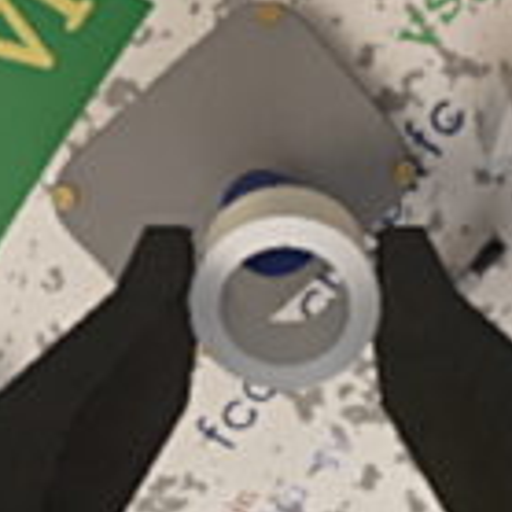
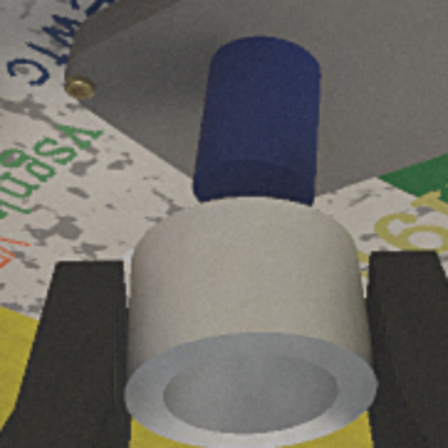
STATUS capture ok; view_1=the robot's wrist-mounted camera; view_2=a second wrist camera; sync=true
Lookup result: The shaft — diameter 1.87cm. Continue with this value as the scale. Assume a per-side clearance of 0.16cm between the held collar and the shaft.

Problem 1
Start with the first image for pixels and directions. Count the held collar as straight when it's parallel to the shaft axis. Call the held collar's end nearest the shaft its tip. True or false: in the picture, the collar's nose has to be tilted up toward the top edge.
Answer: False
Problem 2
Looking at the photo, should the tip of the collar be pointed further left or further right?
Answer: It should be pointed further left.
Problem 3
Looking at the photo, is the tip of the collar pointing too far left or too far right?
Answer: It's pointing too far right.
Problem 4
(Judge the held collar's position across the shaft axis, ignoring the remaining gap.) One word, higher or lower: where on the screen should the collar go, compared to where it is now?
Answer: higher
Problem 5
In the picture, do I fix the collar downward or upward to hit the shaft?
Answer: Fix it upward in the picture.
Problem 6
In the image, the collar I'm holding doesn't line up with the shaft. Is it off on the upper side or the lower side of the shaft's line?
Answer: lower
